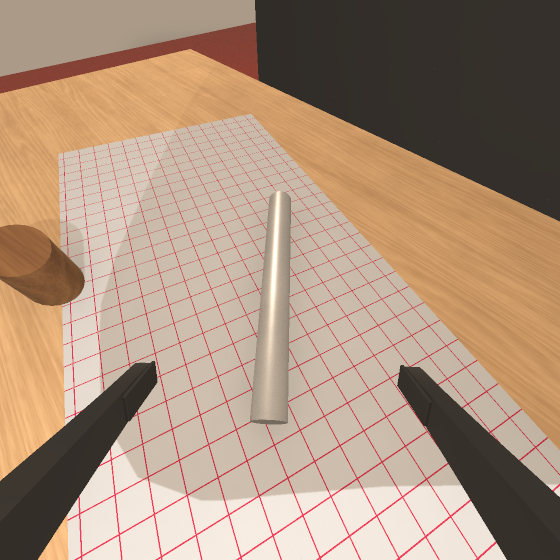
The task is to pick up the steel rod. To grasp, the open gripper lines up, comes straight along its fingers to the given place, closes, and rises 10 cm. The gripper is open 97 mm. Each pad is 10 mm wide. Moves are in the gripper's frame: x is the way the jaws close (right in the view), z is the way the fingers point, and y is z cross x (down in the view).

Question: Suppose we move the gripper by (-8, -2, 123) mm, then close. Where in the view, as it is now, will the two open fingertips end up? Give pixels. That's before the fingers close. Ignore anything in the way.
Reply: (213, 281) and (326, 283)

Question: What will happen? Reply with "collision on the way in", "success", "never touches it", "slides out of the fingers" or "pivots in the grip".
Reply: success
